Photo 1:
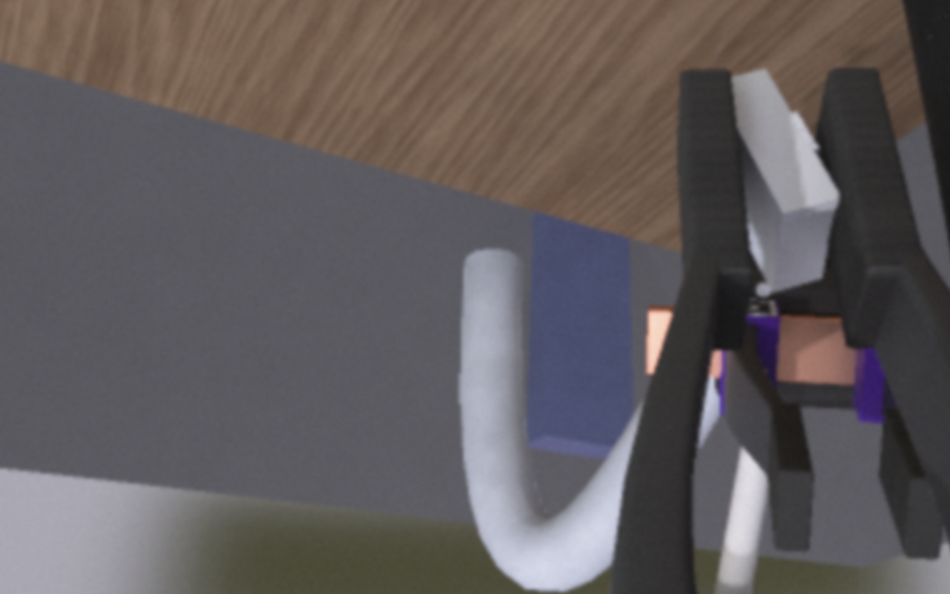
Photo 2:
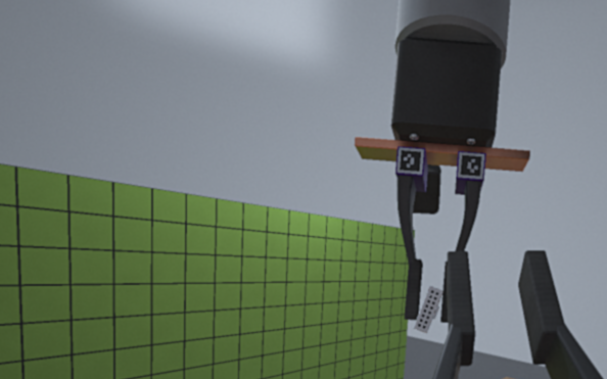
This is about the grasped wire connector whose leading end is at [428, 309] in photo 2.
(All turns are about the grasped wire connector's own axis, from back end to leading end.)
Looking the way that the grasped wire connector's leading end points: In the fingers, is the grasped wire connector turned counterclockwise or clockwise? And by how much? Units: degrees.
17 degrees counterclockwise
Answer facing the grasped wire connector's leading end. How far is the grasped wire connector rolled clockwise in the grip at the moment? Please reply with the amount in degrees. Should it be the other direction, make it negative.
17
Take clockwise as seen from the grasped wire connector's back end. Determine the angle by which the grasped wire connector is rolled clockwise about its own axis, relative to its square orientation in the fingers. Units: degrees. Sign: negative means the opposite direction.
-17
